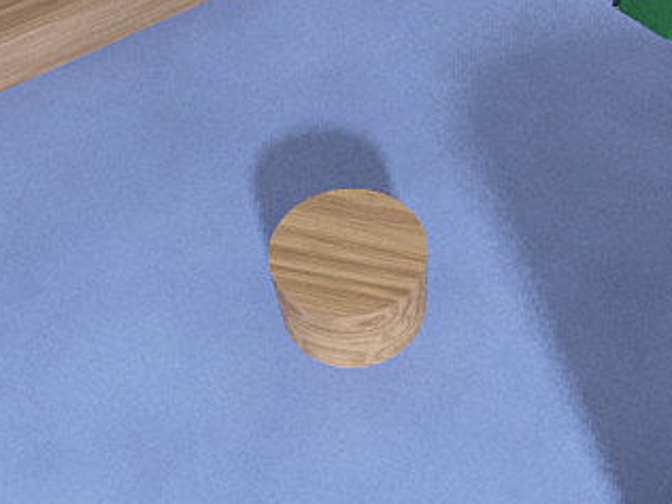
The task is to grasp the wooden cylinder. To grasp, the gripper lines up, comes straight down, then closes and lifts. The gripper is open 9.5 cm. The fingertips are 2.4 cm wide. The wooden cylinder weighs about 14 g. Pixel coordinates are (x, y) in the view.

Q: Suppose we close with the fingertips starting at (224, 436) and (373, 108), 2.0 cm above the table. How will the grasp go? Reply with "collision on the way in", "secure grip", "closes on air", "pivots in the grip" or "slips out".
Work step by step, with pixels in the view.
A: Way in: clear.
The fingers overlap it by 0.3 cm from their tips.
Width at the pads: 3.5 cm
Once gripped, the pads press on it head-on.
Weight: about 14 g
Center of mass: (351, 277), 0.7 cm horizontally from the middle of where it's gripped
The pads can hold that.
Answer: secure grip
